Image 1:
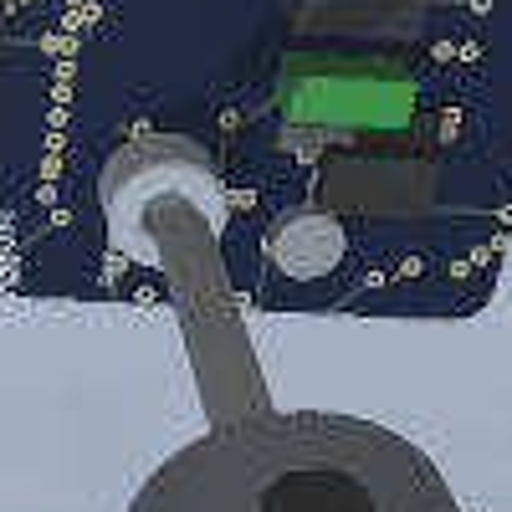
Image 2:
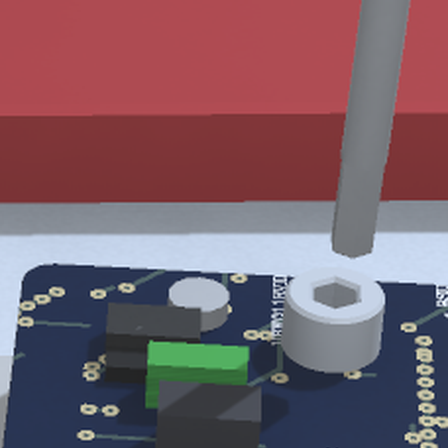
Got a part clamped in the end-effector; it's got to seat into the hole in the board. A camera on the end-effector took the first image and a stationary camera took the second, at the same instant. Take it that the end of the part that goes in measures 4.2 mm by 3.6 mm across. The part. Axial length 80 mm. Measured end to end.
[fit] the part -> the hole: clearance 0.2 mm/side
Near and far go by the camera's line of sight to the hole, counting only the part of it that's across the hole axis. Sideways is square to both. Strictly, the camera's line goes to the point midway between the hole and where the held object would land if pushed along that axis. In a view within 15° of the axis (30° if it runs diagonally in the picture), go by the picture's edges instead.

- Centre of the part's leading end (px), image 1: (180, 226)
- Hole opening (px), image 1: (169, 218)
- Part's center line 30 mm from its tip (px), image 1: (250, 446)
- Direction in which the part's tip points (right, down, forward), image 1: [0.03, -0.52, 0.86]
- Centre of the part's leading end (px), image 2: (351, 247)
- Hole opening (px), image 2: (335, 292)
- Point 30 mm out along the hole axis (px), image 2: (362, 17)
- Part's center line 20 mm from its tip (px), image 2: (376, 64)
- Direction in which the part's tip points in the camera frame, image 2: [0.01, 0.80, 0.60]
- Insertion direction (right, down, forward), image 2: [0.04, 0.81, 0.59]
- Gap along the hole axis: 7.1 mm
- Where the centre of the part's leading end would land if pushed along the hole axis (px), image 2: (344, 310)
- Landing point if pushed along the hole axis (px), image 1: (164, 184)
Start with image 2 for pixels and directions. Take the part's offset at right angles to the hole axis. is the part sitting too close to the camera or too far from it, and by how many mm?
too close to the camera, 2.8 mm
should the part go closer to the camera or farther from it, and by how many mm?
farther from the camera, 2.8 mm
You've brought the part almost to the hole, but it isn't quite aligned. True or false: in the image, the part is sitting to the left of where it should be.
False
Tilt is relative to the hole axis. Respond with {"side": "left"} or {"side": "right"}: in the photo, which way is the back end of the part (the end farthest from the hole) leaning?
{"side": "right"}
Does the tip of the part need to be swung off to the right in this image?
Yes.
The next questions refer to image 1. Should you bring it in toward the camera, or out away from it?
Out away from it
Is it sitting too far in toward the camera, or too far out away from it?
Too far in toward the camera
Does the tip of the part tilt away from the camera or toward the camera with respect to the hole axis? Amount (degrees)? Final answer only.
Away, 1 deg
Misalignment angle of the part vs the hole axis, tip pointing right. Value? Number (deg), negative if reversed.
1
